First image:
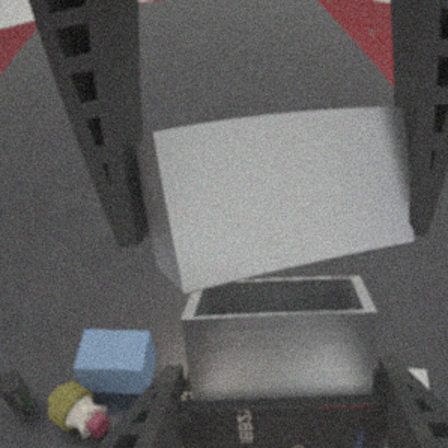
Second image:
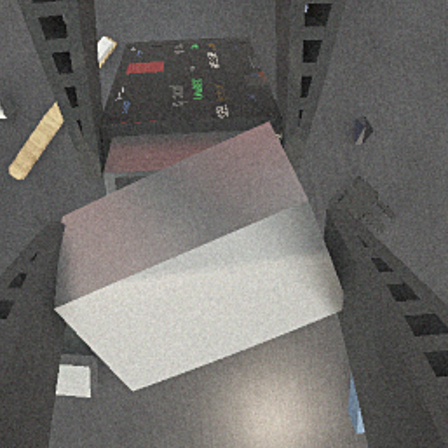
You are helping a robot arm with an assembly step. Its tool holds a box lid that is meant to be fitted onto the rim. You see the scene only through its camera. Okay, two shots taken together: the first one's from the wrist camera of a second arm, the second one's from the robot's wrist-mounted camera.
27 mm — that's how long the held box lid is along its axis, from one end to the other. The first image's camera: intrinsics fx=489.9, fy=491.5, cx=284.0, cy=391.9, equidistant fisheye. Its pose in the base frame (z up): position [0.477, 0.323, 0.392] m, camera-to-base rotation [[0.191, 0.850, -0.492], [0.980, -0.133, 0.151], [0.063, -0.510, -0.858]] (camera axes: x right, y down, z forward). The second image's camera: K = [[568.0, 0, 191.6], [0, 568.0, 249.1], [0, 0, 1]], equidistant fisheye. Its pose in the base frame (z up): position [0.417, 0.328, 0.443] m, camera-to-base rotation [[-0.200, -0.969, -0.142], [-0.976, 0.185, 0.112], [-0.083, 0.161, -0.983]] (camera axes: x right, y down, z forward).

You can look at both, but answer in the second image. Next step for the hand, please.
Swing the box lid's tail end 5.8 degrees left and 4.7 degrees to the near side, pivoting on its leading end. Twist it 22.4 degrees clockwise, as seen from its tail end. Shift the box lid 0.7 mm right and 4.8 mm to the far side. Then push it straight on.
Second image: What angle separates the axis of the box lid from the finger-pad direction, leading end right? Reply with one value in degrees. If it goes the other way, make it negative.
-5.8
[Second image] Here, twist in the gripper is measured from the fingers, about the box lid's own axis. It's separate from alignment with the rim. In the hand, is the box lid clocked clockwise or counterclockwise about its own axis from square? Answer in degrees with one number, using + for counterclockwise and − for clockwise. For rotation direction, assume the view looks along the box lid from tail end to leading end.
22.2
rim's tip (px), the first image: [278, 295]
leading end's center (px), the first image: [280, 252]
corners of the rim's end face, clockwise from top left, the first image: [195, 282], [359, 276], [377, 312], [180, 320]
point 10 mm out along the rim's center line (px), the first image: [276, 251]
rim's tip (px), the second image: [194, 210]
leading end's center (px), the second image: [190, 218]
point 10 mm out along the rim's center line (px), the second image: [194, 234]
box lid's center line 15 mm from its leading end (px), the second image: [200, 265]
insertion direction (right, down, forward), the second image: [-0.02, -0.58, 0.81]
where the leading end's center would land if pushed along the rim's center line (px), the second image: [190, 192]
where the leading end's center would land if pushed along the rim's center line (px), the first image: [281, 303]
